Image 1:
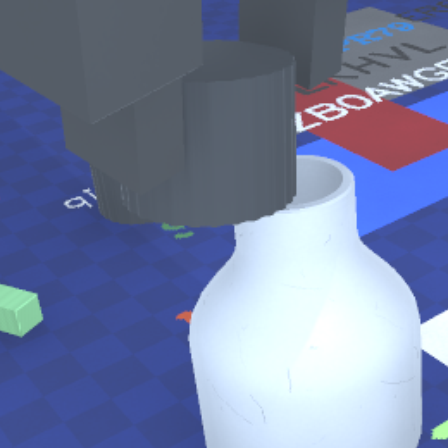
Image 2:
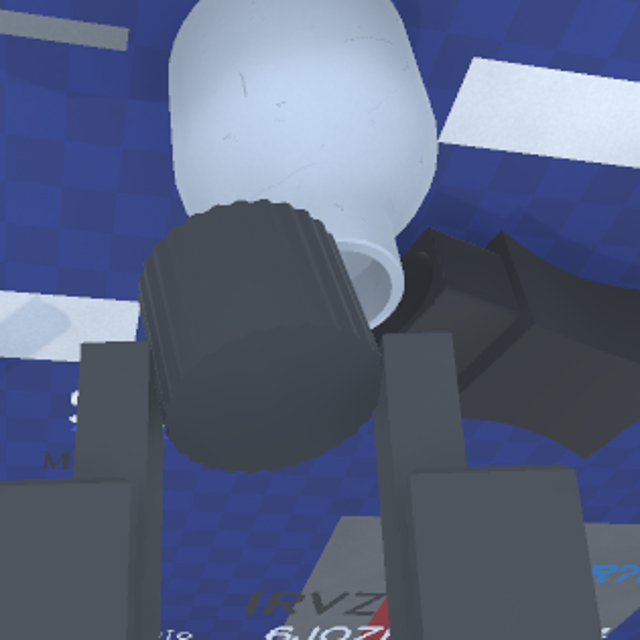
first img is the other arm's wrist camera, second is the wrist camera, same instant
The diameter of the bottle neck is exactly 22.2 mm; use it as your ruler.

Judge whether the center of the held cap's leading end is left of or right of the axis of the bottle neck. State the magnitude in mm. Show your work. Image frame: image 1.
Leading end at (210, 192), bottle neck at (291, 180)
Gap along the axis ≈ 2.0 mm
Pushed straight on, it lands at (211, 203)
Its miss has a component of 82.1 px left
Scale that way ≈ 5.77 px/mm
Offset = 82.1 / 5.77 = 14.2 mm
Final answer: left, 14.2 mm
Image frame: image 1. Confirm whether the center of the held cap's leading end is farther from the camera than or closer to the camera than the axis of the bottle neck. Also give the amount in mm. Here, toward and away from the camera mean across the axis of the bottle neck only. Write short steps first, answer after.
Image 1: leading end at (210, 192), bottle neck at (291, 180)
Image 2: leading end at (240, 282), bottle neck at (331, 295)
Let g be the gap along the axis, d the offset away from image 1's camera, and s the offset to the right in image 1
s ≈ -14.2 mm
In image 1 it looks -0.8 mm out along the axis: 0.89 g + 0.45 d + 0.02 s = -0.8
In image 2 it looks -12.4 mm across the axis (right is positive): 0.81 d + 0.59 s = -12.4
Solving: g = 1.9 mm, d = -5.0 mm
Final answer: closer, 5.0 mm
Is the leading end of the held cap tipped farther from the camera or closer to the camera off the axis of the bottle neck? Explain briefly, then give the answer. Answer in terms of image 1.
Leading end at (210, 192)
20 mm back along its center line: (204, 77)
If it were straight, that would be at (194, 81)
The difference has a component of 4.2 px farther from the camera
At about 2.16 px/mm, that's 4.2 / 2.16 = 1.9 mm
Its rear end leans asin(1.9 / 20) = 5° that way, so its leading end points closer to the camera
Final answer: closer
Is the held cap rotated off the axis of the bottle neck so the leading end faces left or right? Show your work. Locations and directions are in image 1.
Leading end at (210, 192)
20 mm back along its center line: (204, 77)
If it were straight, that would be at (194, 81)
The difference has a component of 10.0 px right
At about 6.29 px/mm, that's 10.0 / 6.29 = 1.6 mm
Its rear end leans asin(1.6 / 20) = 5° that way, so its leading end points left
Final answer: left
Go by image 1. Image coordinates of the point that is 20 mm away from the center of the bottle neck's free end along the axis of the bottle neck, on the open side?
(282, 73)
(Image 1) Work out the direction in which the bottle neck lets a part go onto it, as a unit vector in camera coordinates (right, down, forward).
[0.06, 0.88, 0.48]
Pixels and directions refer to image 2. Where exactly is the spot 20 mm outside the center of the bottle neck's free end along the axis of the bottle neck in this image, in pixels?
(351, 400)
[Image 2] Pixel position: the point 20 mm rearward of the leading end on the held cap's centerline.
(271, 387)
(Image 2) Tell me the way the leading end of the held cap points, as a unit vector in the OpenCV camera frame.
[-0.22, -0.78, 0.59]
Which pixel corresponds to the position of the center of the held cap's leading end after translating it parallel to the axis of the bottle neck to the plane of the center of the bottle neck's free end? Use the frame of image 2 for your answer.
(238, 272)
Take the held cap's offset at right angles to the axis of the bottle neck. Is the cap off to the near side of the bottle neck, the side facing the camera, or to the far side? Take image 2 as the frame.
near
